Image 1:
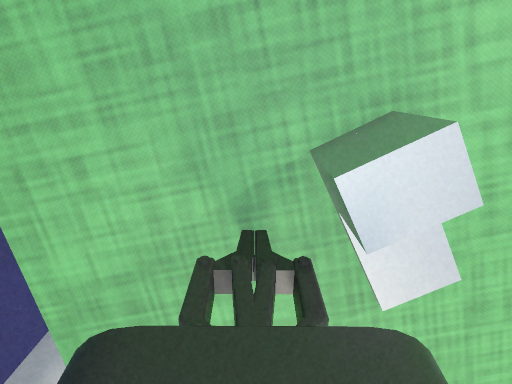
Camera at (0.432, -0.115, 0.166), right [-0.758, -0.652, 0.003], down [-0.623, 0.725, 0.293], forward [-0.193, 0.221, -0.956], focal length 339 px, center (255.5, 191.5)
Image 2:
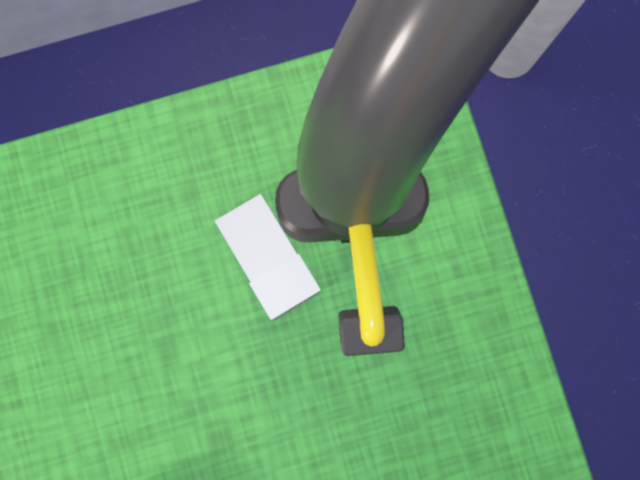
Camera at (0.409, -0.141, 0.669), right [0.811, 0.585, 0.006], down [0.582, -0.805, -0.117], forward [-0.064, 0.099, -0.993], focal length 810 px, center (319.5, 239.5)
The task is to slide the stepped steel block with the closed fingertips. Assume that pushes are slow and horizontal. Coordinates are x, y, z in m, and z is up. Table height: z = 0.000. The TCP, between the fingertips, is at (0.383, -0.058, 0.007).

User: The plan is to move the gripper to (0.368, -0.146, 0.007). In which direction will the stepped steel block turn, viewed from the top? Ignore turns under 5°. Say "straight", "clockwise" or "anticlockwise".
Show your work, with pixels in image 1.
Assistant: The push goes from (254, 240) to (402, 128).
In image 1, it goes mostly right.
The center of mass is at (386, 195). Projected to the push's height, it's at (376, 186).
The push's line passes above the center of mass.
Pushing right, above the center of mass, turns it clockwise.
Answer: clockwise
